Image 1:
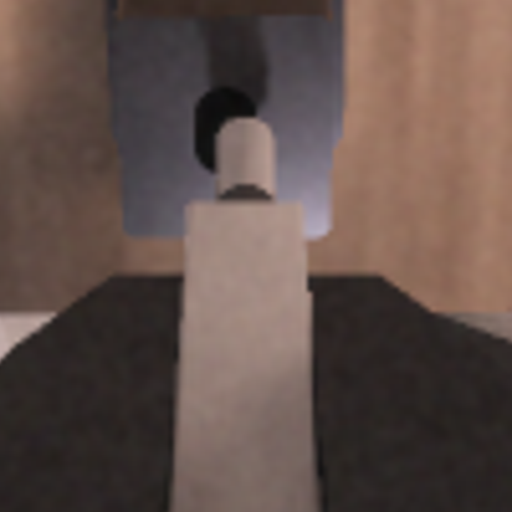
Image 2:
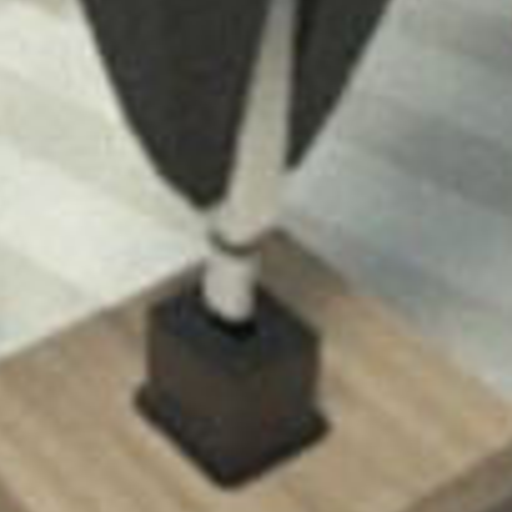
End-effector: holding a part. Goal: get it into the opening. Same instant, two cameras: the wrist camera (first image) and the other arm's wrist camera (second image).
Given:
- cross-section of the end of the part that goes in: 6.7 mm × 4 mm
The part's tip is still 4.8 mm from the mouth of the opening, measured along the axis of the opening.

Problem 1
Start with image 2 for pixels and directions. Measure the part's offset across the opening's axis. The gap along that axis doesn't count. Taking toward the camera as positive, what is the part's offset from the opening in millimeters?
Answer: 1.4 mm
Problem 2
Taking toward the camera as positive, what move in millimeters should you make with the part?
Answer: -1.4 mm
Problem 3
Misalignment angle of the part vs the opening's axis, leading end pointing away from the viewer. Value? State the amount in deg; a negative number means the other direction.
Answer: 0
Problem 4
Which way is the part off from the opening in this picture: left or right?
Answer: left
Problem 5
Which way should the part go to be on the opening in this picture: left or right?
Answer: right
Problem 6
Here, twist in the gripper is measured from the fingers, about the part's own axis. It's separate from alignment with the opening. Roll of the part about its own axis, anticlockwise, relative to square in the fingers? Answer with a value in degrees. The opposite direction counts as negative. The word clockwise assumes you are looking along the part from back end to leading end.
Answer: 0
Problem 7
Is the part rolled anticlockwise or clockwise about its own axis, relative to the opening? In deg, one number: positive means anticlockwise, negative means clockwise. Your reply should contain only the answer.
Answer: 0
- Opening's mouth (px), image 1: (225, 131)
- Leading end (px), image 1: (245, 156)
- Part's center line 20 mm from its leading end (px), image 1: (245, 318)
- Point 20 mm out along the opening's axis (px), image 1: (222, 282)
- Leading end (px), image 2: (228, 302)
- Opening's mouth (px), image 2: (233, 322)
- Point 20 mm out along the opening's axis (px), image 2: (238, 202)
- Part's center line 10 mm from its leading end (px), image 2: (231, 242)
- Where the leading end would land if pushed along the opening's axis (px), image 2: (227, 329)
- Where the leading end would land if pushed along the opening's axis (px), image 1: (245, 124)
